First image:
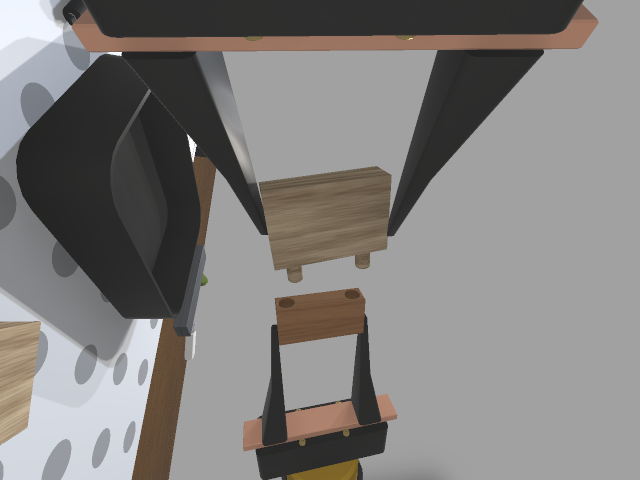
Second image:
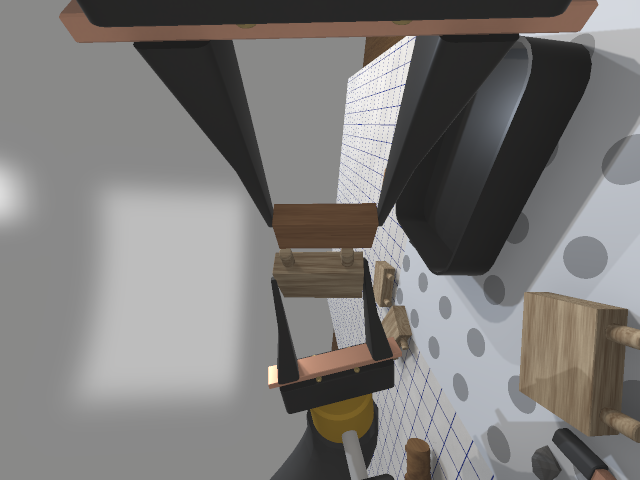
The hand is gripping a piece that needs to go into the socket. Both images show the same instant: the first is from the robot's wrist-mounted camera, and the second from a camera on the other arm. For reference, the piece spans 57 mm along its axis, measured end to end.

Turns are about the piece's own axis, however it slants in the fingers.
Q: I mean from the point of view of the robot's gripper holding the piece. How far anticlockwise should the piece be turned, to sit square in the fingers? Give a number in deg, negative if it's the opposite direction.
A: -15

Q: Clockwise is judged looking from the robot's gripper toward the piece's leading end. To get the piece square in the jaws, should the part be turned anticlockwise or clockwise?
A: clockwise

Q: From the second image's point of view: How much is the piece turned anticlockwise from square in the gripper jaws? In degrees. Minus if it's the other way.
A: -15

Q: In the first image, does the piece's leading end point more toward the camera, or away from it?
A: away
